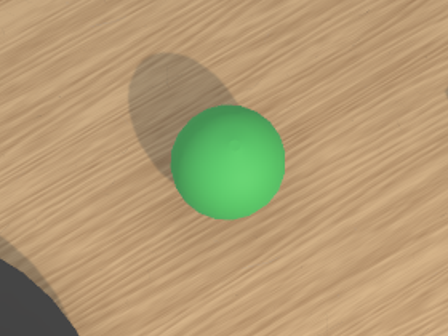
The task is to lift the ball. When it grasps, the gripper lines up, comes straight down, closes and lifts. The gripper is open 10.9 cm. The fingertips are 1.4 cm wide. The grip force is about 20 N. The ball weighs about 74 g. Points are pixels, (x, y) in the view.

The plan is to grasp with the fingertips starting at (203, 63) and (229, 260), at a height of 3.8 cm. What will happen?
It's held firmly, and lifts cleanly.
